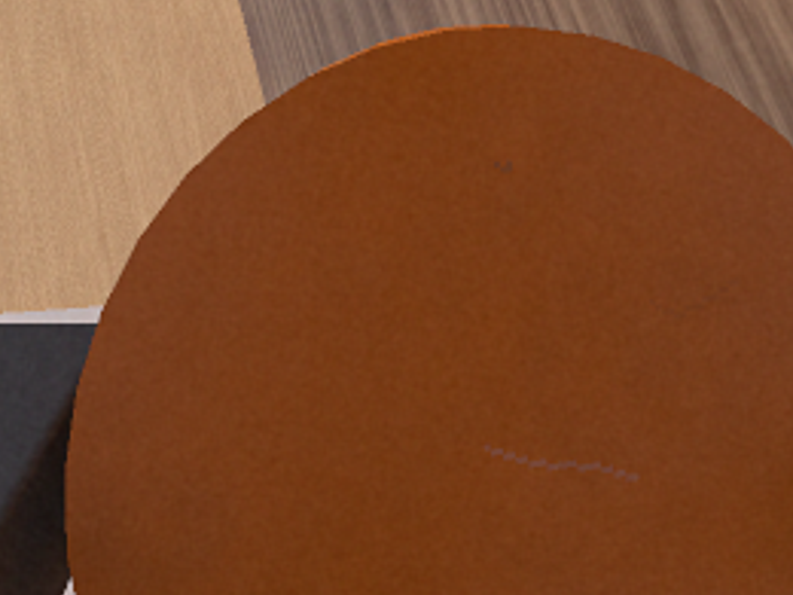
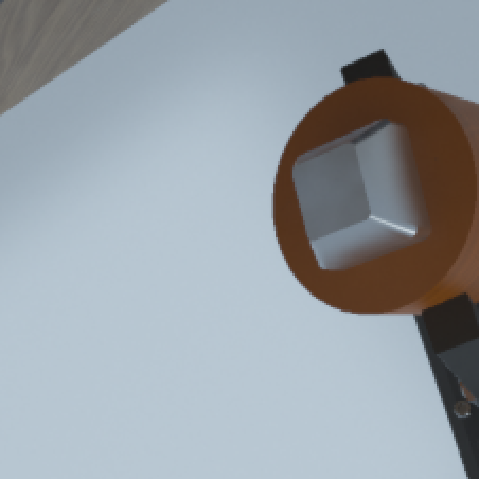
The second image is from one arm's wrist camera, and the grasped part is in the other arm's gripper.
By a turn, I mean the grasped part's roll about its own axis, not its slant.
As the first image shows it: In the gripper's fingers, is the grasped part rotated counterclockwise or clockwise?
counterclockwise
